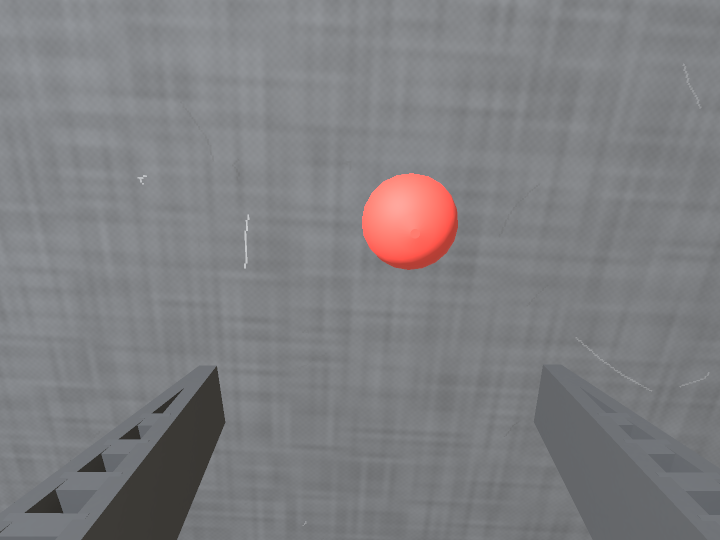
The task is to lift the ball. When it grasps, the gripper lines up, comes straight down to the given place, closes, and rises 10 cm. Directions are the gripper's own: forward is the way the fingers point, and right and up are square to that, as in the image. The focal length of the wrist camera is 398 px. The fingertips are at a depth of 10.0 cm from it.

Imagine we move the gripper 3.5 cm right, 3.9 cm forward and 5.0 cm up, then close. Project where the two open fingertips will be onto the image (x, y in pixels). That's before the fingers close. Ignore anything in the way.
(358, 175) and (624, 172)

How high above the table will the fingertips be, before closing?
1.9 cm

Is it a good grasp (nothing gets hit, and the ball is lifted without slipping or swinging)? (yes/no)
no

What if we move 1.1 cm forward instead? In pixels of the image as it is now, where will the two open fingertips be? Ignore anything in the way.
(234, 369) and (521, 369)

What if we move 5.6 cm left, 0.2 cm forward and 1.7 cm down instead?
(28, 444) and (319, 444)

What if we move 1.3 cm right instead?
(270, 394) and (588, 394)

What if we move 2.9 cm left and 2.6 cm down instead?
(130, 475) and (420, 475)

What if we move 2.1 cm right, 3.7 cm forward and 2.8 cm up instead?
(316, 246) and (569, 244)

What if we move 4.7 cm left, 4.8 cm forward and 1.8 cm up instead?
(128, 268) and (353, 266)

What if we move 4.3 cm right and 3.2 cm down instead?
(389, 490) and (679, 491)
